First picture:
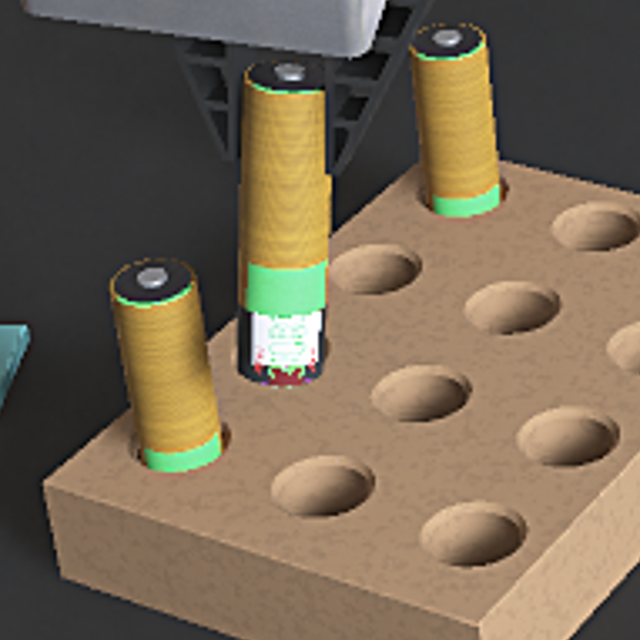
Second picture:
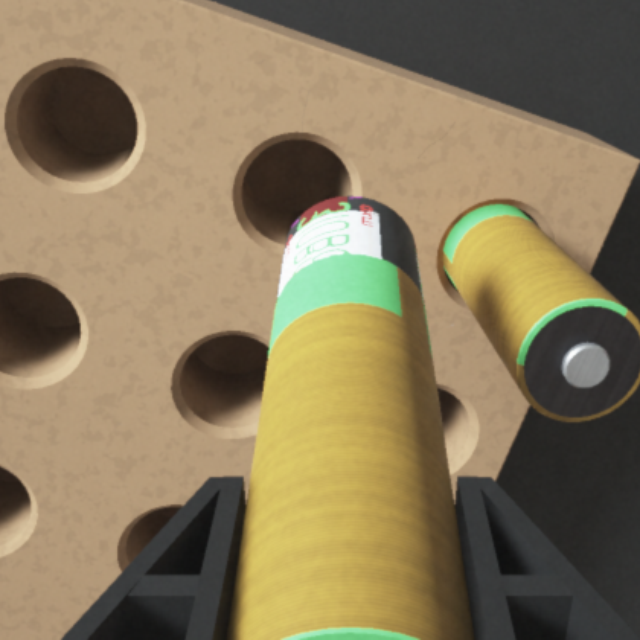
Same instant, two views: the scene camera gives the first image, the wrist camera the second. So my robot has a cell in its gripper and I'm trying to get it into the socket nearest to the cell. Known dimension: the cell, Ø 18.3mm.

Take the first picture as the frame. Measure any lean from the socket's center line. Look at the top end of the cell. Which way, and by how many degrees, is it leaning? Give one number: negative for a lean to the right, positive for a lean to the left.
-9°

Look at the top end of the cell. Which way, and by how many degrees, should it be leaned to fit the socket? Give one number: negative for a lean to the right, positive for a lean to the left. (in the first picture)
+9°

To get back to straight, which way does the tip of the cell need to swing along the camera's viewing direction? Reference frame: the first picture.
Away from the camera

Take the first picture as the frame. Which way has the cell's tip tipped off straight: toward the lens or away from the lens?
Toward the lens, by 7°.

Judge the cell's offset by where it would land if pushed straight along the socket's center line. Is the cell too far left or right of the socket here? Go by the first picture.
left

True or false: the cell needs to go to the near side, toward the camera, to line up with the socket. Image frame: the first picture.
True

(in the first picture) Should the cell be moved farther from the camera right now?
No

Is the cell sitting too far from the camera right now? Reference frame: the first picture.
Yes
